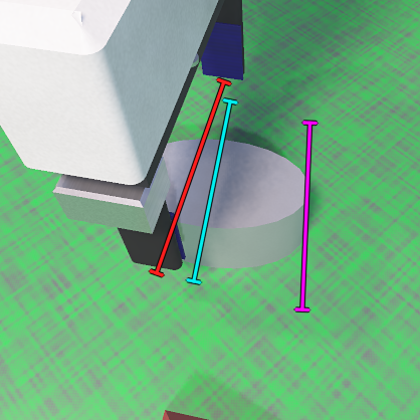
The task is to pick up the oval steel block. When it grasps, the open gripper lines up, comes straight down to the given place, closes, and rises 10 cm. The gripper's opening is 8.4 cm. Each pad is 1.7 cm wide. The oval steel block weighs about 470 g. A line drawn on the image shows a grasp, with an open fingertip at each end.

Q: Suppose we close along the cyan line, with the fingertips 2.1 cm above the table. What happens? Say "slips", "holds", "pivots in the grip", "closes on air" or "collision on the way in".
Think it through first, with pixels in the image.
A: Open fingertips: (193, 281) and (230, 101)
Way in: clear.
The fingers overlap it by 0.9 cm from their tips.
Width at the pads: 3.8 cm
Once gripped, the pads press on it head-on.
Weight: about 470 g
Center of mass: (218, 204), 0.2 cm horizontally from the middle of where it's gripped
The pads can hold that.
Answer: holds
